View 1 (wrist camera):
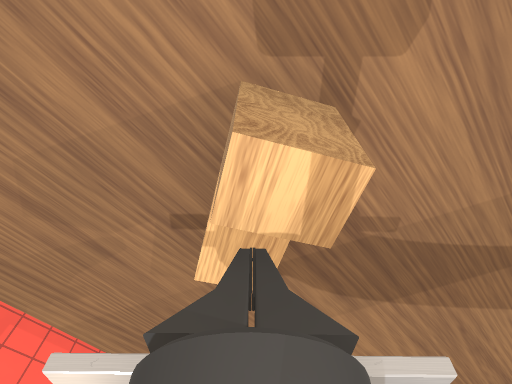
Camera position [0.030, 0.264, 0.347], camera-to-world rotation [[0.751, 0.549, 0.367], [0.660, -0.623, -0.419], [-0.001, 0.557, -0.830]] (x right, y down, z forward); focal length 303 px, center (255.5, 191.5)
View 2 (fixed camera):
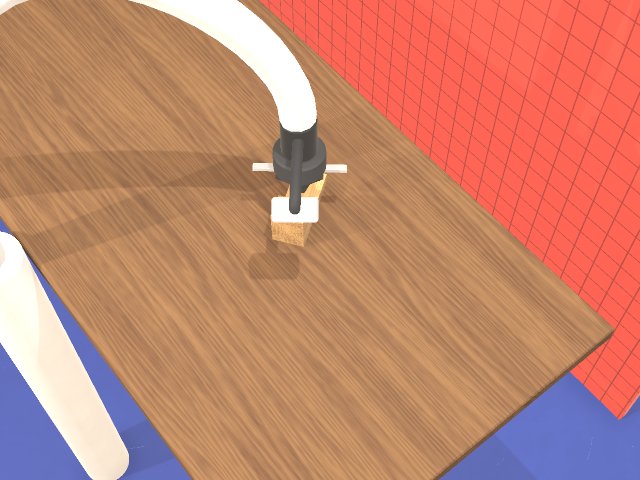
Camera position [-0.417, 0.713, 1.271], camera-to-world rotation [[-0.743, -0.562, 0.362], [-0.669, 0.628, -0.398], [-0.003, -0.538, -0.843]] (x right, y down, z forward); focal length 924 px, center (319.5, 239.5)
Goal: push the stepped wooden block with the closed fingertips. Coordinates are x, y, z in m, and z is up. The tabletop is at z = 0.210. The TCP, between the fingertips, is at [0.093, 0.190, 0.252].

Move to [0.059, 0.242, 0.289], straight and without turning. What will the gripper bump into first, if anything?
The stepped wooden block

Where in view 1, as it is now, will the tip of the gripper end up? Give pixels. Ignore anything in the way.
[288, 177]

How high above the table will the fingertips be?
0.079 m

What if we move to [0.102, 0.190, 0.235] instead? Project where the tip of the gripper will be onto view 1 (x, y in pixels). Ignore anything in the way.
[266, 236]

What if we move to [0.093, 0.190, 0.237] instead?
[252, 230]

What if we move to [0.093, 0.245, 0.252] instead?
[352, 173]
